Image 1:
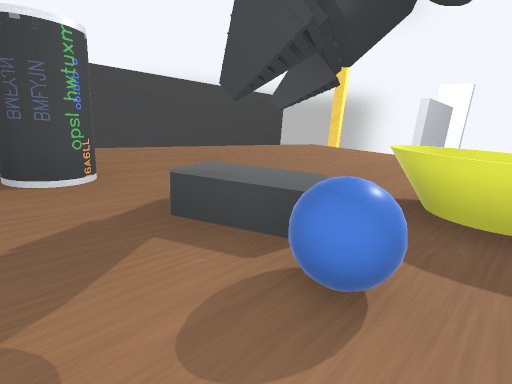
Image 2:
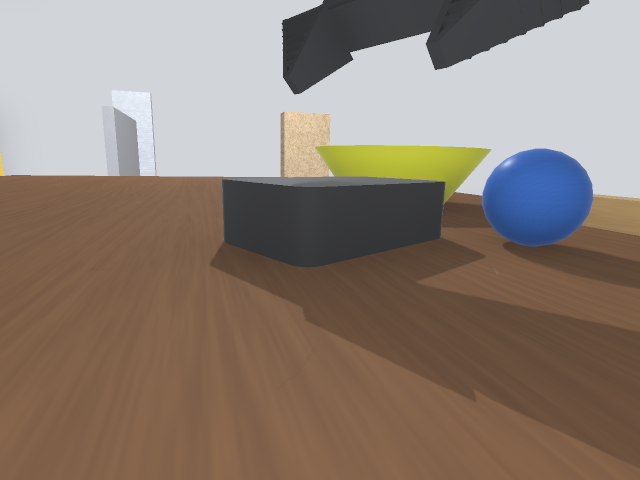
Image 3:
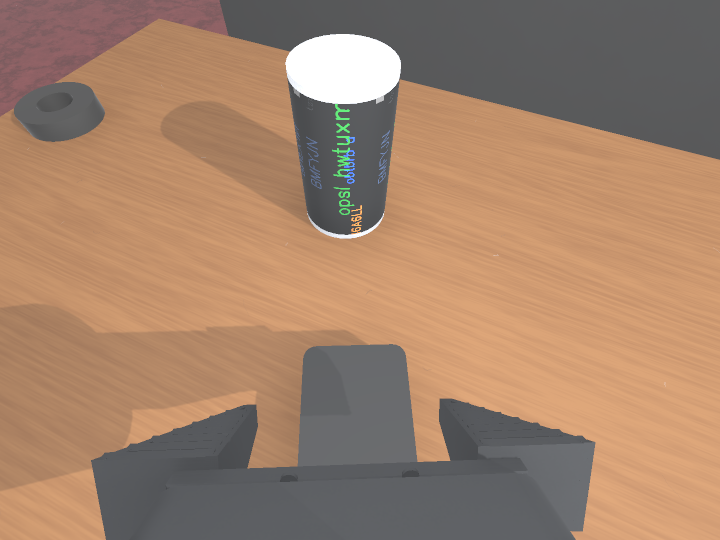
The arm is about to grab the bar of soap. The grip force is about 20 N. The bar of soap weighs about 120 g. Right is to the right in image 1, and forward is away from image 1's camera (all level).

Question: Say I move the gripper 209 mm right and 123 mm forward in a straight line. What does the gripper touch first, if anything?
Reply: Nothing
